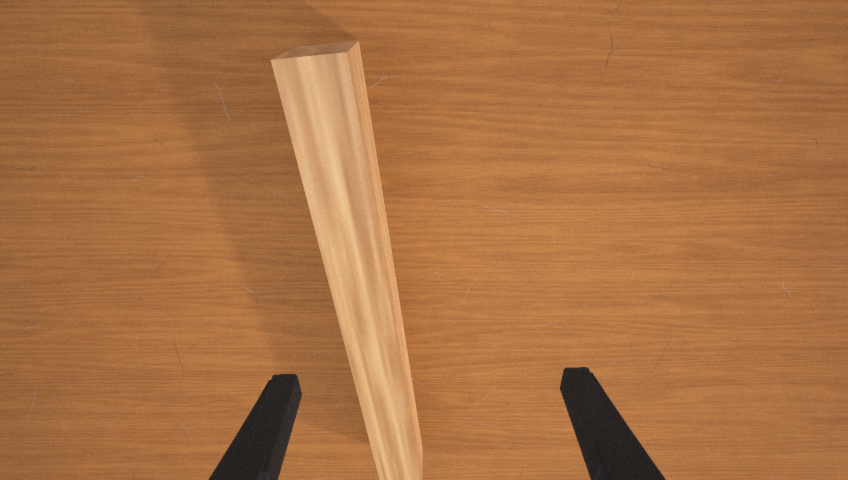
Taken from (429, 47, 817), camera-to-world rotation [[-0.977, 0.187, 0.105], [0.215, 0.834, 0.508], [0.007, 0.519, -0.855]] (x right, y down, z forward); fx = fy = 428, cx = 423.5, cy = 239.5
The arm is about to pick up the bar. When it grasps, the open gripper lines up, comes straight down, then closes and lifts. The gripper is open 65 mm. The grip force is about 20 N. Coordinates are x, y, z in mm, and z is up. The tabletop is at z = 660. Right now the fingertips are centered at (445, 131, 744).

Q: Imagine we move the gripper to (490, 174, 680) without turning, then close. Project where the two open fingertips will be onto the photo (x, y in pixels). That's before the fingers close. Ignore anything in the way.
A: (274, 345) and (422, 342)

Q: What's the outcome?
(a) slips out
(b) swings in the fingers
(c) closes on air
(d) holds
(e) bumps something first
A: d

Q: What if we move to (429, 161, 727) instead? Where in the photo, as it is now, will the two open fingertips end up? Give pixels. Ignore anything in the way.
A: (395, 394) and (602, 390)

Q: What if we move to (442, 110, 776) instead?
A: (223, 453) and (632, 444)
